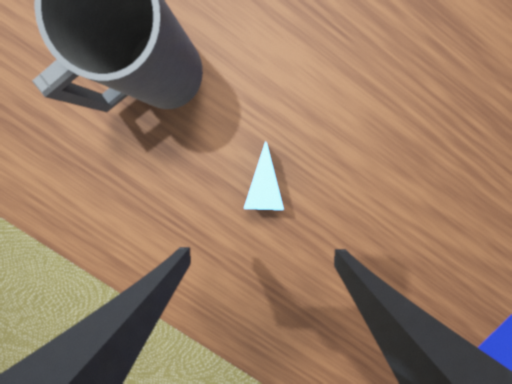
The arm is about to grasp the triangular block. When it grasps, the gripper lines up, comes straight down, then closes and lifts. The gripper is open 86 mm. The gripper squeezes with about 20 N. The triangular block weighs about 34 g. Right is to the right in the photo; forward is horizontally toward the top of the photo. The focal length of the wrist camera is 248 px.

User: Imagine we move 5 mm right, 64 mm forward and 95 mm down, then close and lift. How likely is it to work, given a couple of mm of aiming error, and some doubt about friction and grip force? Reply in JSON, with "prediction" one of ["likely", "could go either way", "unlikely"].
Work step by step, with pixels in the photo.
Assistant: Open fingertips: [222, 149] and [314, 149]
Their height above the table: 9 mm
Way in: clear.
The fingers overlap it by 31 mm from their tips.
Width at the pads: 7 mm
Once gripped, the pads press on it about 15° from head-on.
Weight: about 34 g
Center of mass: [264, 183], 31 mm horizontally from the middle of where it's gripped
The pads can hold that.
Answer: {"prediction": "likely"}
